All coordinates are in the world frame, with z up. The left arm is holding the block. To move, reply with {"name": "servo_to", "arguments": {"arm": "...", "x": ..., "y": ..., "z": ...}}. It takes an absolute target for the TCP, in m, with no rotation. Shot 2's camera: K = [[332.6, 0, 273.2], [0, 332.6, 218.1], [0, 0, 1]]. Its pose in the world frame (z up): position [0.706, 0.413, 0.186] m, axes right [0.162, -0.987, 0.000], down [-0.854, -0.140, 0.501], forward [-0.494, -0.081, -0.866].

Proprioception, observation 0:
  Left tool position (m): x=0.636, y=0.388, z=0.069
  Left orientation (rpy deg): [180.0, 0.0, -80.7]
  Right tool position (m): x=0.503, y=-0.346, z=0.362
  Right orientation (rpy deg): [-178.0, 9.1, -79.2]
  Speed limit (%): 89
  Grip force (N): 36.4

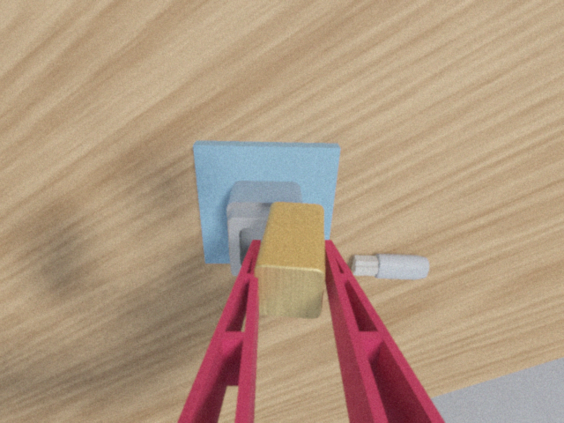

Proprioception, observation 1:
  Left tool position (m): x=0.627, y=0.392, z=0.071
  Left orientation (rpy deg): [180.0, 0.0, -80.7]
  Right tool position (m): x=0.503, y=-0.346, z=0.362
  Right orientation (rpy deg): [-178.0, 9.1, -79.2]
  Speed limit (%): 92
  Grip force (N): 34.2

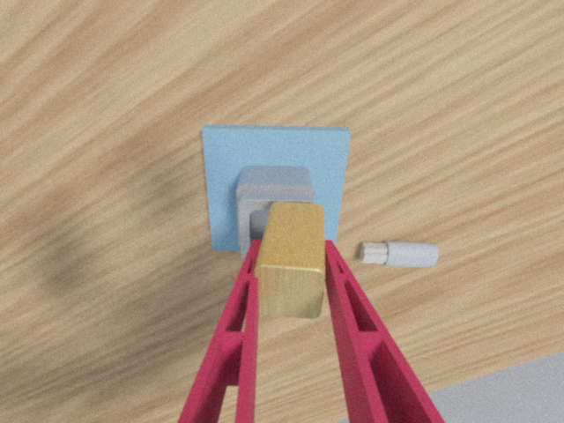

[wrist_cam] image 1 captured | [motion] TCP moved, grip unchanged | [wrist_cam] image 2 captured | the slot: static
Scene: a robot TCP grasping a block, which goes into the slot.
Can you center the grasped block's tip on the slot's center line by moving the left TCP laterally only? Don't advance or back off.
{"name": "servo_to", "arguments": {"arm": "left", "x": 0.617, "y": 0.400, "z": 0.071}}
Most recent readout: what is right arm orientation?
[-178.0, 9.1, -79.2]
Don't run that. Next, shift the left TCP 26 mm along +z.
{"name": "servo_to", "arguments": {"arm": "left", "x": 0.627, "y": 0.392, "z": 0.097}}
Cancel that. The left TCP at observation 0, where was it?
x=0.636, y=0.388, z=0.069
